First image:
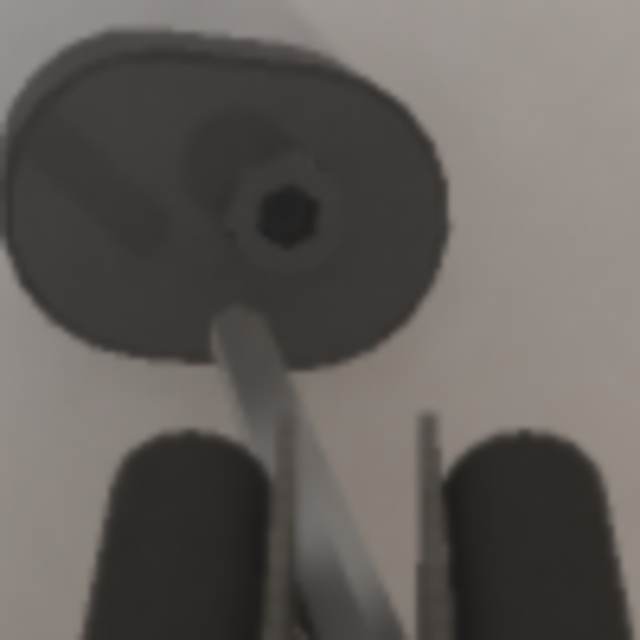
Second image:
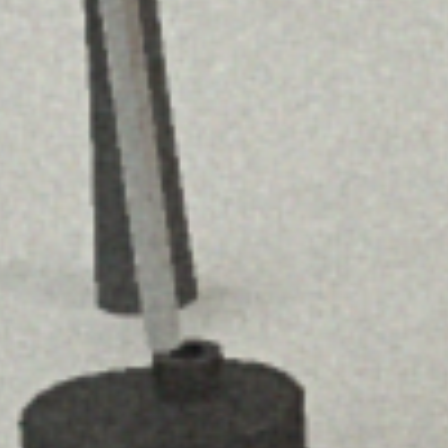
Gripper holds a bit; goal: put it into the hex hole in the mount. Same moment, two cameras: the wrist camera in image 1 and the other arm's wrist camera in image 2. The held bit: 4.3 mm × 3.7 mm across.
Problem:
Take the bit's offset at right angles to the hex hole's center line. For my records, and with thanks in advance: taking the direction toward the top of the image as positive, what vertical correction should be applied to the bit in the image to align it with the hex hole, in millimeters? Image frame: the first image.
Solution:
+7.6 mm
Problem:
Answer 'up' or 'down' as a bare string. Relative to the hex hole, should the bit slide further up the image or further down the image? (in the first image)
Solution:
up
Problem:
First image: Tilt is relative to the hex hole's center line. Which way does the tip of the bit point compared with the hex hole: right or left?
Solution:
Right
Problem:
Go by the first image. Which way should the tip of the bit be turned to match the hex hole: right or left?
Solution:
Left
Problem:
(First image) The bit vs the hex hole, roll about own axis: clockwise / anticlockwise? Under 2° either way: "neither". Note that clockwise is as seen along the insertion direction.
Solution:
anticlockwise
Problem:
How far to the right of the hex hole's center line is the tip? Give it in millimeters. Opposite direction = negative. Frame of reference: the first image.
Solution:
-4.3
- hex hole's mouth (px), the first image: (288, 216)
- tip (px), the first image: (237, 332)
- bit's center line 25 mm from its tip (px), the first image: (269, 417)
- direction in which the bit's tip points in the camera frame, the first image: [-0.13, -0.07, 0.99]
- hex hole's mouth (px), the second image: (186, 352)
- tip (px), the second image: (164, 347)
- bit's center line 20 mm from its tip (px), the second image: (142, 184)
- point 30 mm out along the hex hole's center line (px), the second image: (166, 110)
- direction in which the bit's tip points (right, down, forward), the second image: [0.14, 0.90, 0.41]
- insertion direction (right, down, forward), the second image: [0.10, 0.90, 0.41]
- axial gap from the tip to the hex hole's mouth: 4.2 mm
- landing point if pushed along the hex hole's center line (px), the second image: (167, 380)
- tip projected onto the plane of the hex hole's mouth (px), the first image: (230, 319)
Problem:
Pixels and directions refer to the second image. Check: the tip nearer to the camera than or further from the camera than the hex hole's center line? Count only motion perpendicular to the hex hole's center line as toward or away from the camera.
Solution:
nearer
